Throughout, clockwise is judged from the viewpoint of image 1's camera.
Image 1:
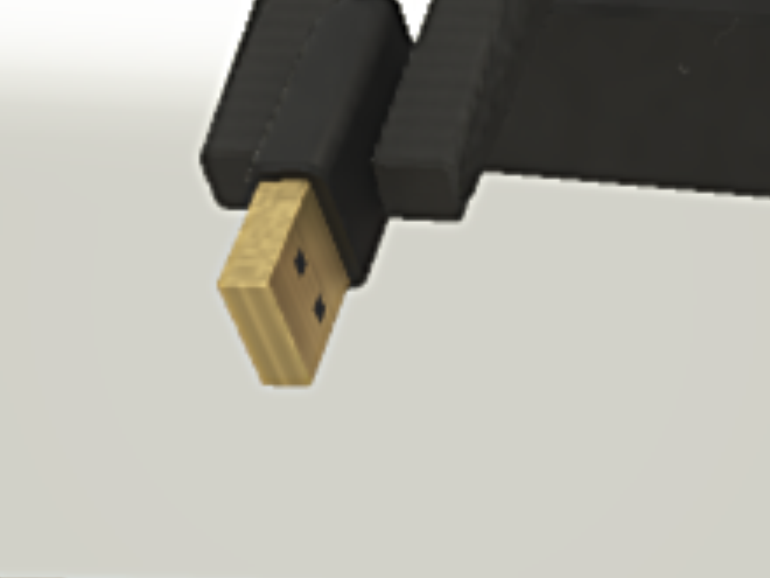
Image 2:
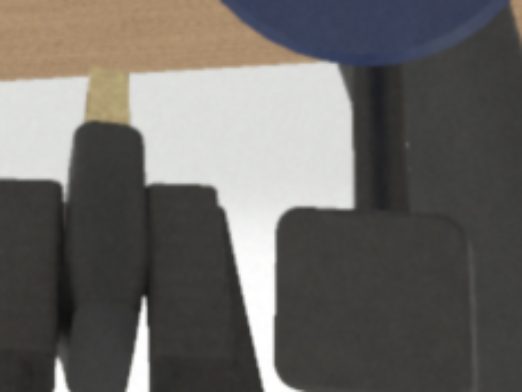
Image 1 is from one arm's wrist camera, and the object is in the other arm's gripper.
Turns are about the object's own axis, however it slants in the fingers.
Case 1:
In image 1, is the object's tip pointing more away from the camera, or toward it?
toward

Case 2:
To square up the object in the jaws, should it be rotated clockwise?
yes
